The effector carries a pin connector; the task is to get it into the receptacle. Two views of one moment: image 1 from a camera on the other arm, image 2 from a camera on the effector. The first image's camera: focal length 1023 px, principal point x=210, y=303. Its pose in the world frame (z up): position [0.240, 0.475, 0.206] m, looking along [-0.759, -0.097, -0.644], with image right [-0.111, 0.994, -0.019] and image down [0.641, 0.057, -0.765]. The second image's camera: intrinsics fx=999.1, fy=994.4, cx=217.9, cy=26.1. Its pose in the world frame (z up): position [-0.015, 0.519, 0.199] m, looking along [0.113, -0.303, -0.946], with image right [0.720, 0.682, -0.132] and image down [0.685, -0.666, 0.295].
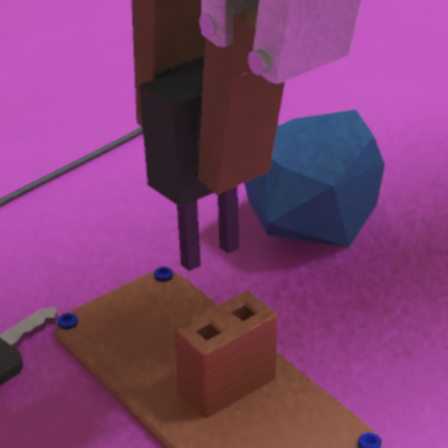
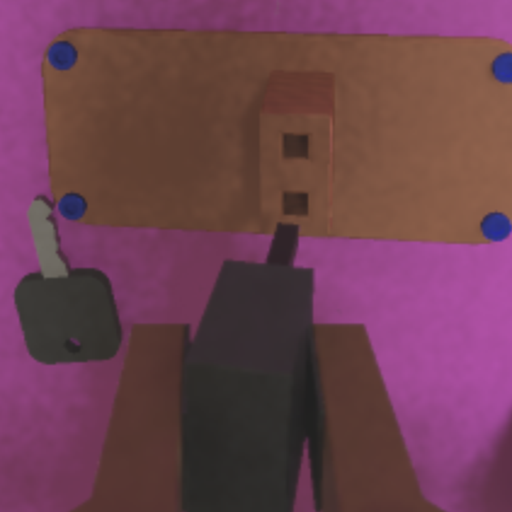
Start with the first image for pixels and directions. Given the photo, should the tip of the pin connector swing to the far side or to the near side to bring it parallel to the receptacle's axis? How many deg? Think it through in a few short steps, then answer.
Tip at x=210, y=256
30 mm back along its center line: x=205, y=148
If it were straight, that would be at x=207, y=153
The difference has a component of 4.6 px to the far side
At about 2.3 px/mm, that's 4.6 / 2.3 = 2.0 mm
Its back end leans asin(2.0 / 30) = 4° that way, so its tip points to the near side
=> far side, 4 deg
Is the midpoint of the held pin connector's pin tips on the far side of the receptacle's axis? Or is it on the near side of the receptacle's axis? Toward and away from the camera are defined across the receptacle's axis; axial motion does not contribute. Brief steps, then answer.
The first image: tip at x=210, y=256, receptacle at x=226, y=320
The second image: tip at x=287, y=265, receptacle at x=295, y=177
Let g be the gap along the axis, d the offset away from the first image's camera, and s the offset to the right in the first image
s ≈ -3.8 mm
In the first image it looks 15.8 mm out along the axis: 0.75 g + 0.66 d + 0.01 s = 15.8
In the second image it looks 0.7 mm across the axis (right is positive): -0.86 d + 0.52 s = 0.7
Solving: g = 23.9 mm, d = -3.1 mm
=> near side
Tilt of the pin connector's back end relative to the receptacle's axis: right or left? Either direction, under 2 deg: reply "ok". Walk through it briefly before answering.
Tip at x=210, y=256
30 mm back along its center line: x=205, y=148
If it were straight, that would be at x=207, y=153
The difference has a component of 2.4 px left
At about 4.35 px/mm, that's 2.4 / 4.35 = 0.6 mm
Its back end leans asin(0.6 / 30) = 1° that way, so its tip points right
=> ok
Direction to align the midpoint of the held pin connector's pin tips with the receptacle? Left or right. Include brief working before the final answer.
Tip at x=210, y=256, receptacle at x=226, y=320
Gap along the axis ≈ 23.7 mm
Pushed straight in, it lands at x=212, y=328
Its miss has a component of 14.3 px left
Scale that way ≈ 3.78 px/mm
Offset = 14.3 / 3.78 = 3.8 mm
=> right
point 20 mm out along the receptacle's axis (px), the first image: x=225, y=260
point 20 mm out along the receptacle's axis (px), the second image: x=288, y=228
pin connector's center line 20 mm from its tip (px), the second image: x=269, y=331
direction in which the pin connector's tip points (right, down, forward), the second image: [0.20, -0.27, 0.94]
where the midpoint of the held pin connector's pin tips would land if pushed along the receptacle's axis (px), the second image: x=295, y=200
